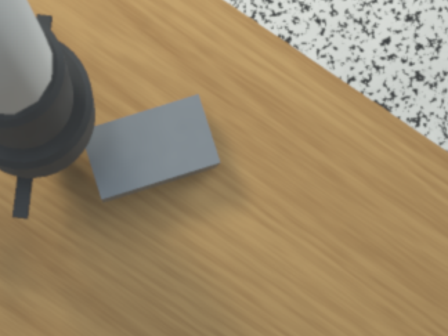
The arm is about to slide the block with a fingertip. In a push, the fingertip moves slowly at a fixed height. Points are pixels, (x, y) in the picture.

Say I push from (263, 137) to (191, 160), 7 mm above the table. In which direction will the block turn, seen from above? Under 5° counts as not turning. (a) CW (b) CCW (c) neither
a
